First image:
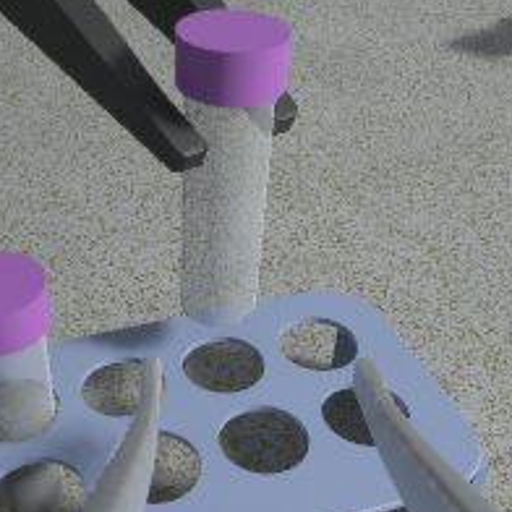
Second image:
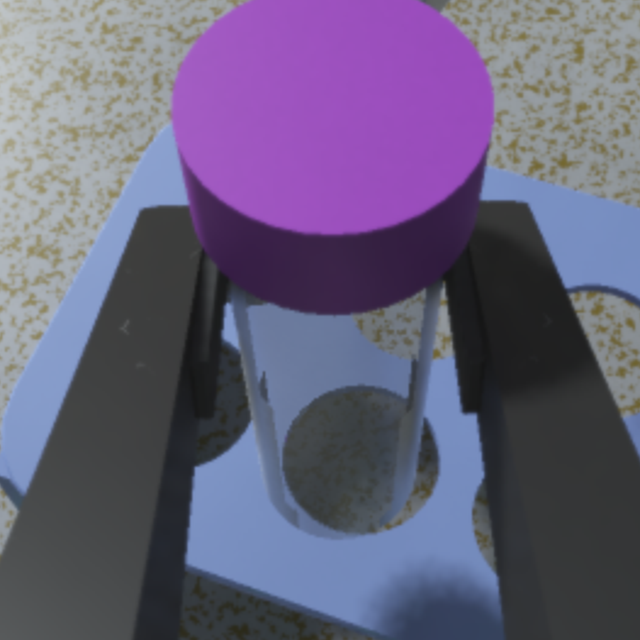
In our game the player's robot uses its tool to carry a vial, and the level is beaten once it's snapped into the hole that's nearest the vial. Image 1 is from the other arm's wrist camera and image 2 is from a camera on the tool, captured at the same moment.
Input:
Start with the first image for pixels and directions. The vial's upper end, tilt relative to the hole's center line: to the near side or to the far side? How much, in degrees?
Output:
0 deg

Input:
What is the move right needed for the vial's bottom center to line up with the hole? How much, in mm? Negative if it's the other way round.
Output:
2.3

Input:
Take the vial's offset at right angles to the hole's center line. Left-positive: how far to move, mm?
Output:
-2.3 mm

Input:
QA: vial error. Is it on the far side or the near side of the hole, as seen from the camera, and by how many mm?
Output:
Far side, 6.6 mm
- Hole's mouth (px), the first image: (223, 363)
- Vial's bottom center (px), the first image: (217, 305)
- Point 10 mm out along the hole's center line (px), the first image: (225, 332)
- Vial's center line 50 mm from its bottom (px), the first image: (228, 108)
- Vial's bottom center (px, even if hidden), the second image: (338, 467)
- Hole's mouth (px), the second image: (361, 457)
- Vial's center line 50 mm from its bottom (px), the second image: (335, 228)
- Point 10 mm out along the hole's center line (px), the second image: (362, 425)
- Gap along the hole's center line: 12.8 mm
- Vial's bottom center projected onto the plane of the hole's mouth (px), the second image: (339, 505)
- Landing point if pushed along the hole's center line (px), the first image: (215, 345)
